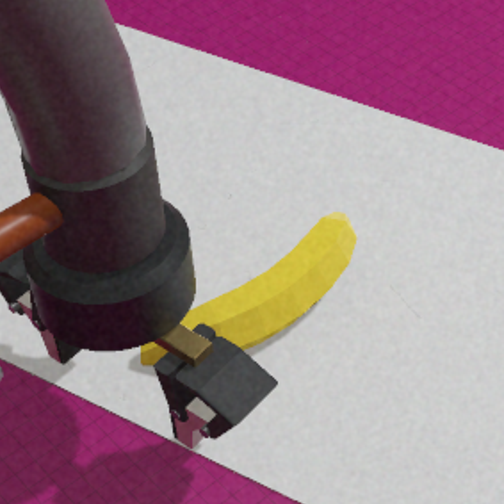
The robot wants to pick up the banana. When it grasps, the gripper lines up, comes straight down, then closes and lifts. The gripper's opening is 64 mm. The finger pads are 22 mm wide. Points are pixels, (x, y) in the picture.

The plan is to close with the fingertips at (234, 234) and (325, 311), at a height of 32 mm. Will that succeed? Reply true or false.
false
